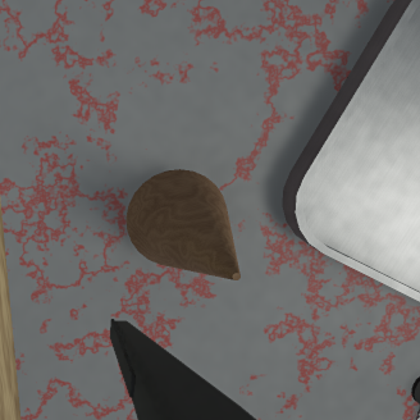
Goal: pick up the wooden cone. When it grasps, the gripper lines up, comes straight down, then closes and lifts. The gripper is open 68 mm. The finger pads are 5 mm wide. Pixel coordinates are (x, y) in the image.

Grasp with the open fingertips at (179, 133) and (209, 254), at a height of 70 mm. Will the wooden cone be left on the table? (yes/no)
yes
